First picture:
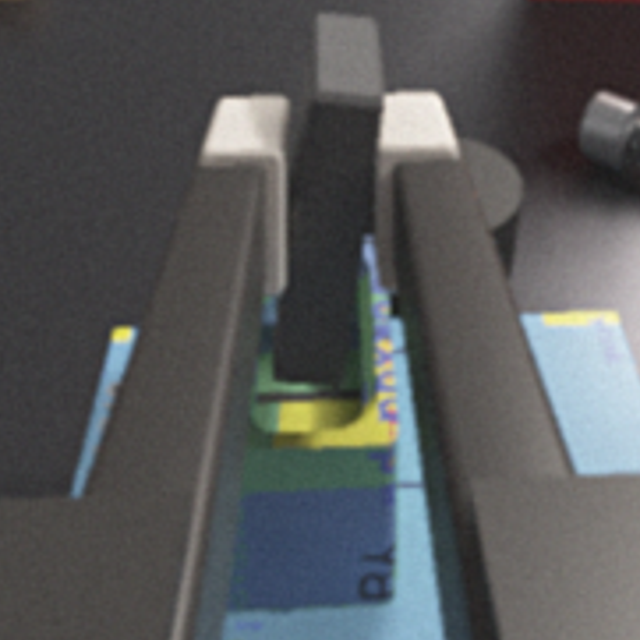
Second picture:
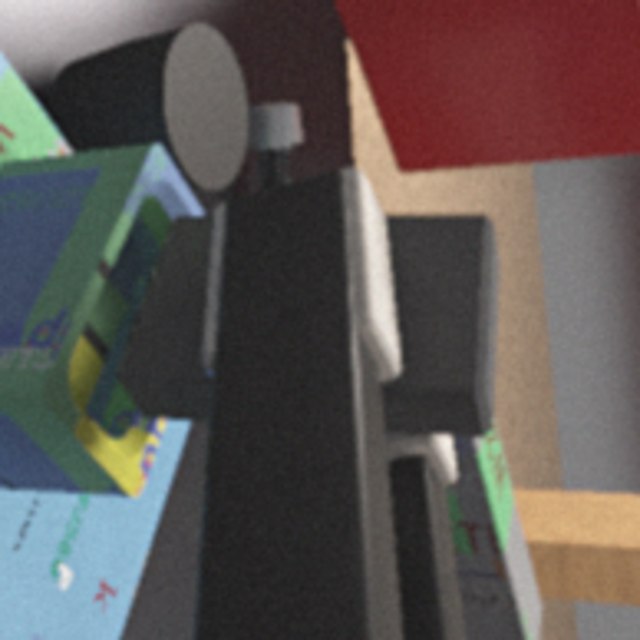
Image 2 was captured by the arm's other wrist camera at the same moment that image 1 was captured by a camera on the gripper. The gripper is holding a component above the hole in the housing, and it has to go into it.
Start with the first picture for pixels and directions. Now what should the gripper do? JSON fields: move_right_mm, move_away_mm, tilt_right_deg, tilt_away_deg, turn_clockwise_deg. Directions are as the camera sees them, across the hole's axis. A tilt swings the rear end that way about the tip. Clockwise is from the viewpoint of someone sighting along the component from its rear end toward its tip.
{"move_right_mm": 0.0, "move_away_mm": 0.3, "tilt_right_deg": -8, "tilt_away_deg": -2, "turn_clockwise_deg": 0}
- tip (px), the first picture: (308, 324)
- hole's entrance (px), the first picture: (308, 329)
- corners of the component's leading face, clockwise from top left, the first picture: (284, 269), (334, 273), (336, 388), (277, 384)
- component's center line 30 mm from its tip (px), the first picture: (339, 102)
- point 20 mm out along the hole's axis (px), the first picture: (307, 187)
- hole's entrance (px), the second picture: (147, 310)
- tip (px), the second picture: (154, 312)
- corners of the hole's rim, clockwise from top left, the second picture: (159, 181), (207, 254), (134, 453), (71, 383)
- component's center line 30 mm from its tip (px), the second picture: (427, 318)
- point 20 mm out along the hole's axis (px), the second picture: (314, 305)
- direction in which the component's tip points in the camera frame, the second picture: [-0.96, 0.05, 0.28]
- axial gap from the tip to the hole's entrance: 1.0 mm
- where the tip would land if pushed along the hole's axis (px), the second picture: (147, 312)
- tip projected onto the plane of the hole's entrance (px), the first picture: (308, 331)
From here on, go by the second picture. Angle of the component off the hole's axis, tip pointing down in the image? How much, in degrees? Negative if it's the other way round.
-3
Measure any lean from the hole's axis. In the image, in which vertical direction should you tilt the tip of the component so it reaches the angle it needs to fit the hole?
Down
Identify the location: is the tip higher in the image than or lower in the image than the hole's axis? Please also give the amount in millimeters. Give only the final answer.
lower, 0.2 mm
